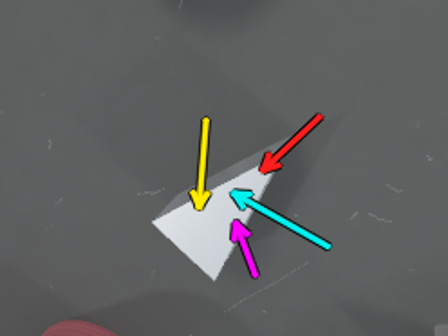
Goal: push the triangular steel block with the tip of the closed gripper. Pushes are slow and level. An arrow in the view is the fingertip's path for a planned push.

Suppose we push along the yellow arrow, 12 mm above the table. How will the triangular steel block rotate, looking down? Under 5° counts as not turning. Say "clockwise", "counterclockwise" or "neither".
counterclockwise
